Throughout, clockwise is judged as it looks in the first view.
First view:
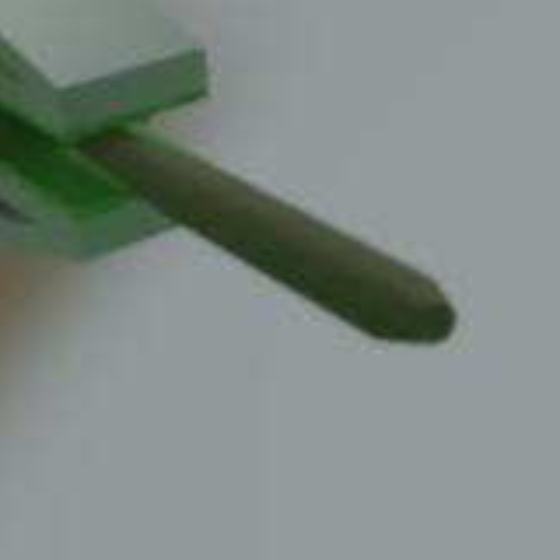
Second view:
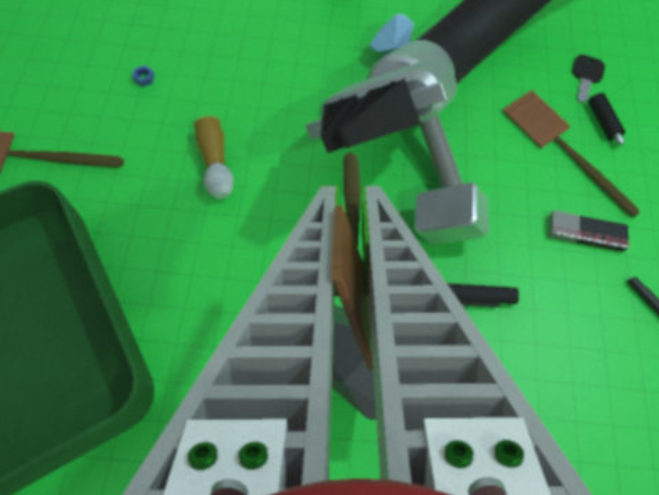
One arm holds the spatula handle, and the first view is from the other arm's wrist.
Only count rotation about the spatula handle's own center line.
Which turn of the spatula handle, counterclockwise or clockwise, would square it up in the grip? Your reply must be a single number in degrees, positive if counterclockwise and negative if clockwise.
18
